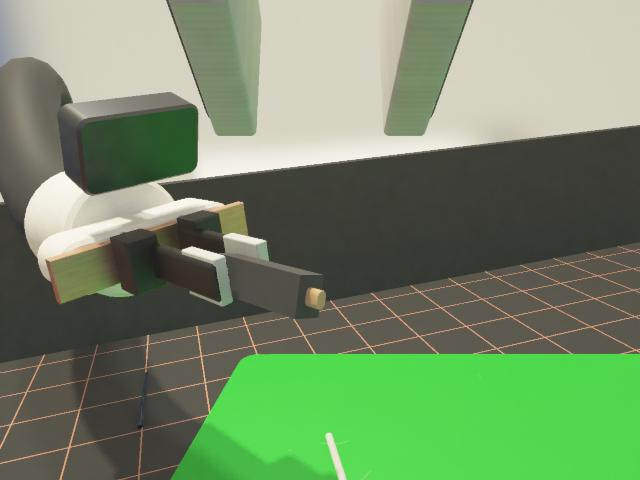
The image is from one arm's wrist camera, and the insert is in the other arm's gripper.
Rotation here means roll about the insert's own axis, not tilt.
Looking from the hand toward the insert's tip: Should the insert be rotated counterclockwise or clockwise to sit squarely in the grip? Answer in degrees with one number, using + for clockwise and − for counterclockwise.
19.8
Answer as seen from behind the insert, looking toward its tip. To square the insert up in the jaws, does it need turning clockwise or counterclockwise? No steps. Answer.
clockwise
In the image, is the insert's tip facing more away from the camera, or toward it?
toward
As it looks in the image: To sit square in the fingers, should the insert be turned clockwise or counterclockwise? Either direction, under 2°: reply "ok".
counterclockwise
